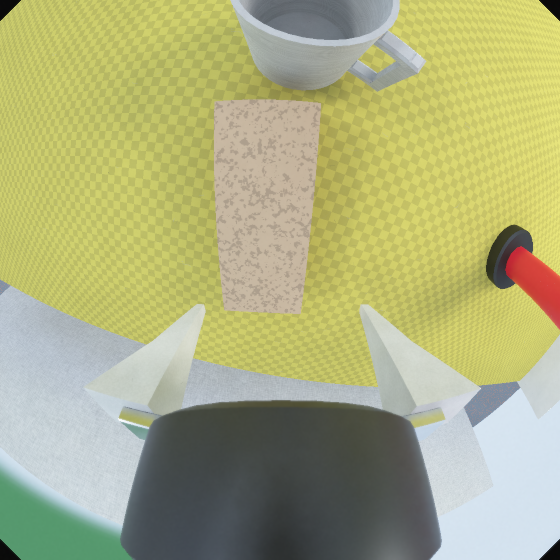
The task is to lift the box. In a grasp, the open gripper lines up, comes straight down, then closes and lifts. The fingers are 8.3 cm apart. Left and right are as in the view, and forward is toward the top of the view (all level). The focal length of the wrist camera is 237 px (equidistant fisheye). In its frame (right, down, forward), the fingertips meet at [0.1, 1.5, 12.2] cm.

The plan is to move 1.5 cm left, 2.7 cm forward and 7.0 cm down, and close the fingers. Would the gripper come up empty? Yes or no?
No
